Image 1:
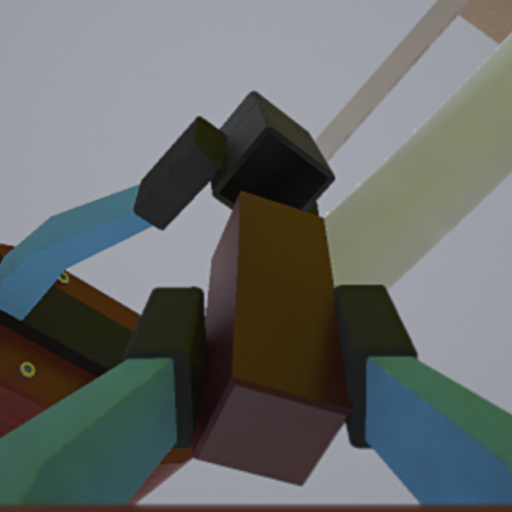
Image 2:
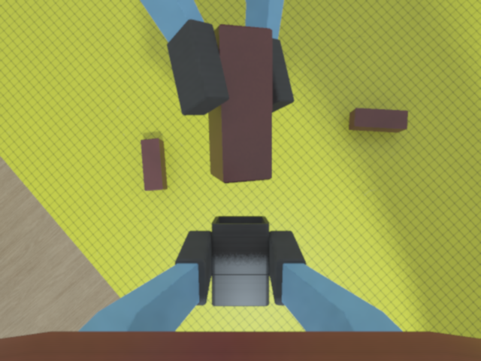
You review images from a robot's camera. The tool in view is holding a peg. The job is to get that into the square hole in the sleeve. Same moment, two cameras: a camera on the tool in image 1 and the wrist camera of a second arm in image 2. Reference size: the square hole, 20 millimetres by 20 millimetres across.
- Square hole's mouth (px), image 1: [273, 185]
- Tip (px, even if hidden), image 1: [266, 236]
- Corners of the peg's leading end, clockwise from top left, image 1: [242, 192], [319, 217], [288, 277], [215, 255]
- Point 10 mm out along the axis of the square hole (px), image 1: [280, 202]
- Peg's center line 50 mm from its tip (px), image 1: [269, 412]
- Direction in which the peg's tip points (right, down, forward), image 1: [0.02, -0.50, 0.87]
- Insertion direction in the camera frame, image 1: [-0.10, -0.39, 0.92]
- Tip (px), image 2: [239, 177]
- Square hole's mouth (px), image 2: [240, 219]
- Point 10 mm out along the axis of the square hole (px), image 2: [240, 196]
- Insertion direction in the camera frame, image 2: [0.00, 1.00, 0.02]
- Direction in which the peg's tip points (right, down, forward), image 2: [0.02, 0.98, 0.19]
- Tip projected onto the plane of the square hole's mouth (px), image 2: [239, 221]
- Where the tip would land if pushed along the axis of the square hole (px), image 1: [256, 203]
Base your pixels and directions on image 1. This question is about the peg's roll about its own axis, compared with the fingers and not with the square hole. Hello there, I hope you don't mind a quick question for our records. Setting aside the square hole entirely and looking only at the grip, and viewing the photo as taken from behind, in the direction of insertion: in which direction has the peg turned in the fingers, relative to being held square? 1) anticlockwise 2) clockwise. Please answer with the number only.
2
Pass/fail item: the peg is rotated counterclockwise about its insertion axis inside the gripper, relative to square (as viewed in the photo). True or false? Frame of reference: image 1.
False
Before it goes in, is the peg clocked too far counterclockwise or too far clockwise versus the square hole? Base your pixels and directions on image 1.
counterclockwise
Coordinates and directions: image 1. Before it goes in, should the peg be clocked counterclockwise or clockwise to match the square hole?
clockwise
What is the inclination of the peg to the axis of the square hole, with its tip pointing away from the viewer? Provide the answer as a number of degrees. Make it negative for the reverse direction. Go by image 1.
-5
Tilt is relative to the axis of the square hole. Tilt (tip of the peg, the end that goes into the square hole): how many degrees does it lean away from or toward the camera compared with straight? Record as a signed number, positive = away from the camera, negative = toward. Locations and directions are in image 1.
-5°
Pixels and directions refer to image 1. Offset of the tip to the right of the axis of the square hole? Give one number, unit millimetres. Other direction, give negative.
-5.5
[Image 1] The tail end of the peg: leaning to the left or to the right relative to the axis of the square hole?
Left
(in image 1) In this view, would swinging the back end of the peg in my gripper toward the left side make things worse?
Yes
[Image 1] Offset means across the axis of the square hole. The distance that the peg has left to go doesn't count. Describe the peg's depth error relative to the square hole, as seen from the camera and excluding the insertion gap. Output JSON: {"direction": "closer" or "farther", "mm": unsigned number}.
{"direction": "farther", "mm": 3.3}
